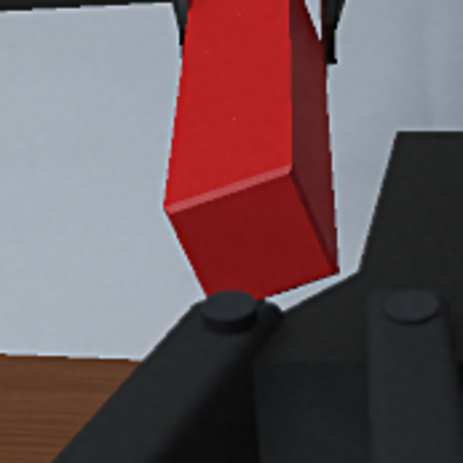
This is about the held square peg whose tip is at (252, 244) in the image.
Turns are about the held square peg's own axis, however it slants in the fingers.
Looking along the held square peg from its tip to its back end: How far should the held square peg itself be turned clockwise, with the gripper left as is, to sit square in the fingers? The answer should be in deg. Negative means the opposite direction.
+18
